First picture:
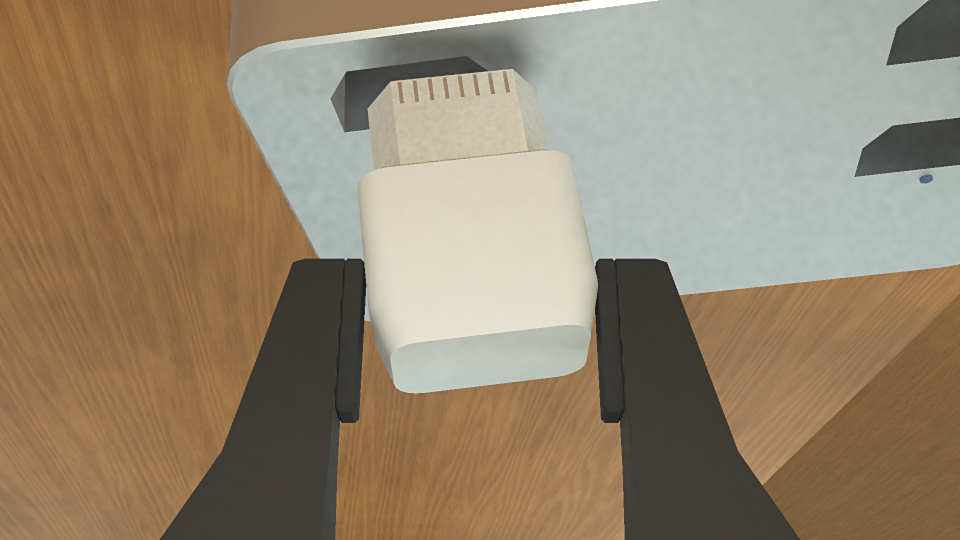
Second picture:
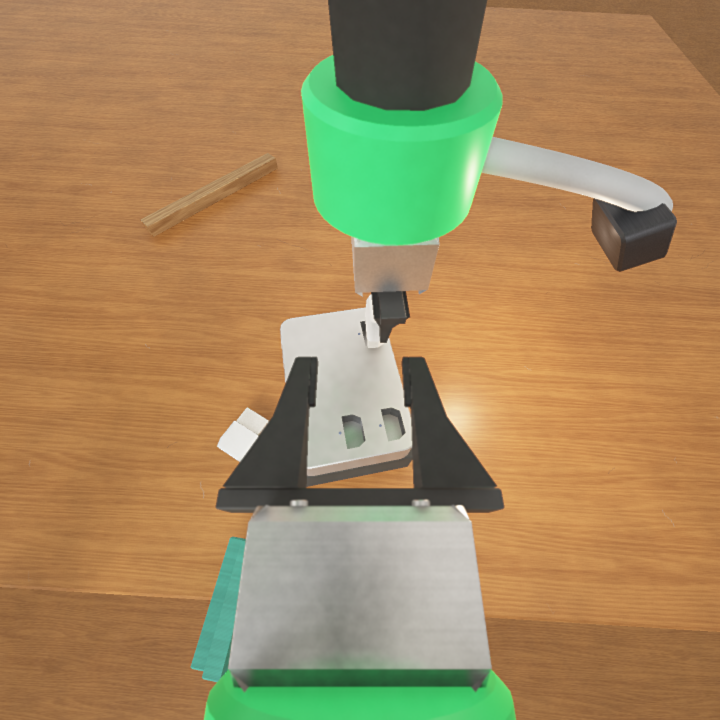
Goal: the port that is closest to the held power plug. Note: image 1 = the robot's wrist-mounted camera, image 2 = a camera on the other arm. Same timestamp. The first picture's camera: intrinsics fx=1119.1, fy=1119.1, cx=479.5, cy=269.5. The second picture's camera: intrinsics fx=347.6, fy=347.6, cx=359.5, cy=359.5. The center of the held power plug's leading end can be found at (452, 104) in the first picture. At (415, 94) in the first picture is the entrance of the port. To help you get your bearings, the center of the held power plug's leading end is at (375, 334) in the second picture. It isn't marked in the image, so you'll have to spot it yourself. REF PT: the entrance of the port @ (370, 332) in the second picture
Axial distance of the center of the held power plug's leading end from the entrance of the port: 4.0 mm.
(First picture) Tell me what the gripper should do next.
Swing the held power plug's back end 5 degrees left, pivoting on its tip. Roll it 8 degrees counterclockwise, as seen from its back end. Move the held power plug 5 mm left and 3 mm farther from the camera. Then slide it straight in.
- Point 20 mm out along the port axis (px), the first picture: (418, 218)
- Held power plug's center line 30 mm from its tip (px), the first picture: (482, 300)
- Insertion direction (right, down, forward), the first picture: [-0.05, -0.87, 0.48]
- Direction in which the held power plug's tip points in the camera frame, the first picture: [-0.13, -0.86, 0.50]
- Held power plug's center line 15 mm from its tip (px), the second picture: (376, 325)
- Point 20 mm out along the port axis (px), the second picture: (372, 317)
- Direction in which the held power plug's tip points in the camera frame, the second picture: [-0.05, 0.41, 0.91]
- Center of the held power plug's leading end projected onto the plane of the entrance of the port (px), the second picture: (374, 337)
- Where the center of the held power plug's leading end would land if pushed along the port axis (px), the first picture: (451, 80)
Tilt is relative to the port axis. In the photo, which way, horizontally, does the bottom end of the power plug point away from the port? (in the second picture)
Left
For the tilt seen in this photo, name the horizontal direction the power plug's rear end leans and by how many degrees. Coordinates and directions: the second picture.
Right, 2°
